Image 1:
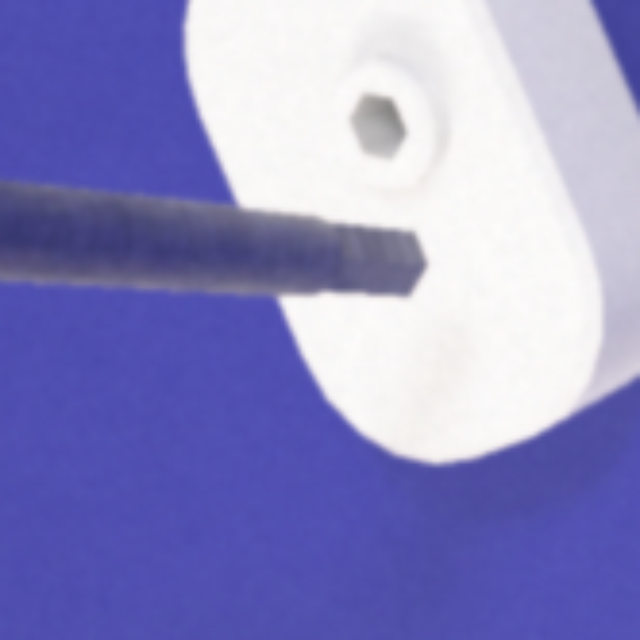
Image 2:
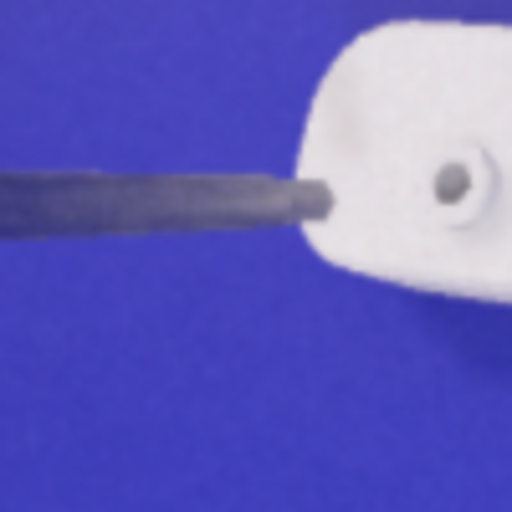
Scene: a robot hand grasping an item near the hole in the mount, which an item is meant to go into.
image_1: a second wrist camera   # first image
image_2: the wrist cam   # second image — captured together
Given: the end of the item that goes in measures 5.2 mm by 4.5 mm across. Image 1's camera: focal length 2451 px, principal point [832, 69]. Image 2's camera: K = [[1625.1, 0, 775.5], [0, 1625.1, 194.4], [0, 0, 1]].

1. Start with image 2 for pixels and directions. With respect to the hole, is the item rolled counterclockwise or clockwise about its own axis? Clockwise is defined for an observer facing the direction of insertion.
counterclockwise
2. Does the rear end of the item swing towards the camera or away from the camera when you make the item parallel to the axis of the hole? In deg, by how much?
17.1° away
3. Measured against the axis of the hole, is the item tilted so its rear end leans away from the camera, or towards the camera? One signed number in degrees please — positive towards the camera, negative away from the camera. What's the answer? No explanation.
+17.1
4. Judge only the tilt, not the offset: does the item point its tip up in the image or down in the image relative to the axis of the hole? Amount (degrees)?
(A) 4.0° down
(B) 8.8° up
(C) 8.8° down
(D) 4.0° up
B
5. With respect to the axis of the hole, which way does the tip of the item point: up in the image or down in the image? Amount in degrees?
8.8° up
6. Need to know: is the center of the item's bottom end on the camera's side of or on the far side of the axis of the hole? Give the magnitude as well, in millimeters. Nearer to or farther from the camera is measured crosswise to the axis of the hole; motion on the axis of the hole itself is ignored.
8 mm to the far side
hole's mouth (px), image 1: [377, 126]
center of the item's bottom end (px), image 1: [398, 263]
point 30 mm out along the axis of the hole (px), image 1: [55, 236]
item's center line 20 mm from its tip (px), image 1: [207, 247]
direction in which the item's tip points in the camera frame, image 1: [0.39, 0.12, 0.91]
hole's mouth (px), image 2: [451, 182]
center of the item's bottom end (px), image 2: [315, 200]
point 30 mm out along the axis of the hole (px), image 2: [256, 103]
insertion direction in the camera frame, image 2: [0.41, 0.23, 0.88]
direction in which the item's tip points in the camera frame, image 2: [0.19, 0.00, 0.98]
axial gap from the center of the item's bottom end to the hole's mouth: 9 mm
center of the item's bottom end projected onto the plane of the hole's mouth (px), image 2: [371, 220]
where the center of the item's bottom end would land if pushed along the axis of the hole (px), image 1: [482, 228]
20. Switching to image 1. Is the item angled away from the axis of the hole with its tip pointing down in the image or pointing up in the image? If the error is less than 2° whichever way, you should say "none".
down
